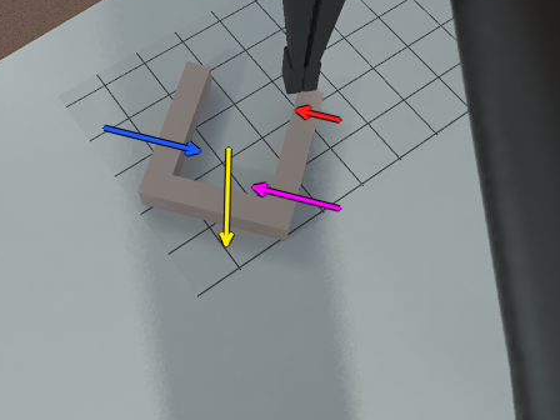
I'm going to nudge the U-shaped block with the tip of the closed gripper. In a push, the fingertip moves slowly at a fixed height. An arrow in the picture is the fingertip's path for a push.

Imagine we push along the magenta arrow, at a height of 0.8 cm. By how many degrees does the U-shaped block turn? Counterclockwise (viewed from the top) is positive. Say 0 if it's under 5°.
-8

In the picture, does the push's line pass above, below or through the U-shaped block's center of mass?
Below it

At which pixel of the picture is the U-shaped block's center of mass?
(230, 160)

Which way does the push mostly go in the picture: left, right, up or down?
left

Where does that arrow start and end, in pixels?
From (338, 208) to (254, 187)
